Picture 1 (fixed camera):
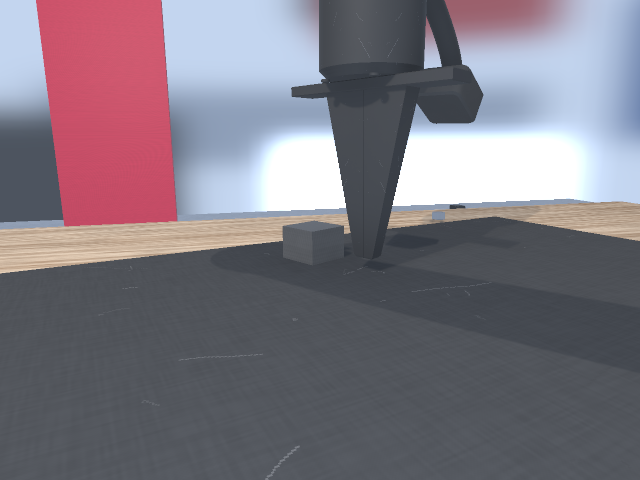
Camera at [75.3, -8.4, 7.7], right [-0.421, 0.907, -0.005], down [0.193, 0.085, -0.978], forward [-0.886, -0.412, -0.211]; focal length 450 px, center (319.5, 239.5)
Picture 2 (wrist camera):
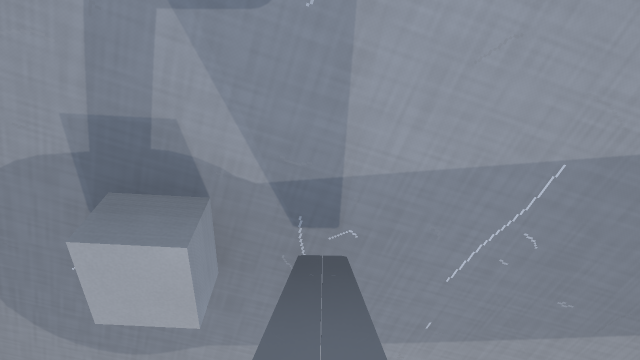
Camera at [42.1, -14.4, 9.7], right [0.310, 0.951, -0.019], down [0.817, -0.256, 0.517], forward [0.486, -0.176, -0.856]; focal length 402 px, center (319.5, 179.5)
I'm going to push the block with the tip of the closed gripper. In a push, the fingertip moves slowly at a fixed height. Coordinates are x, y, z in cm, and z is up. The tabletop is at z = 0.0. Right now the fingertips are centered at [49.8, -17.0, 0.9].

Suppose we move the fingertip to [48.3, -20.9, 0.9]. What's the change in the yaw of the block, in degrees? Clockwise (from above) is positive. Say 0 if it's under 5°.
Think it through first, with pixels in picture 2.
The push goes from [322, 263] to [177, 256].
In picture 2, it goes mostly left.
The center of mass is at [153, 259]. Projected to the push's height, it's at [156, 254].
The push's line passes through the center of mass.
Pushing left, through the center of mass, slides it with almost no turn.
Answer: 0
